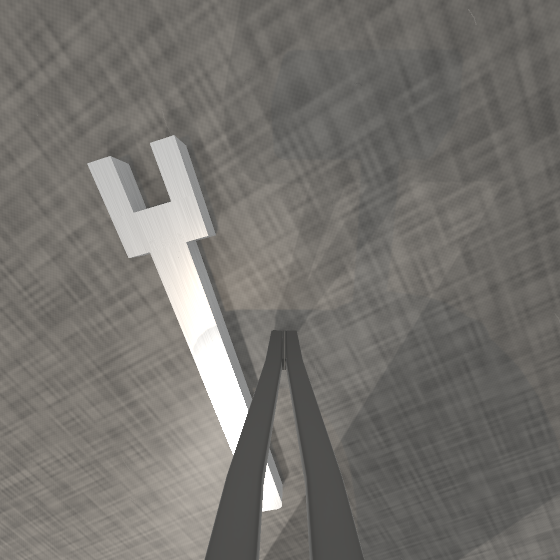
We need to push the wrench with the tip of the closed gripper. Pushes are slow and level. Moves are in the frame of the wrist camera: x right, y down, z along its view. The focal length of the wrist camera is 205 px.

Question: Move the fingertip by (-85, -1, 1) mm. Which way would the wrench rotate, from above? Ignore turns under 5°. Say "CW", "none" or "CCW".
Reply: CCW

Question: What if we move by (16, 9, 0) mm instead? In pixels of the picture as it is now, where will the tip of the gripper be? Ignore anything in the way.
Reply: (310, 351)
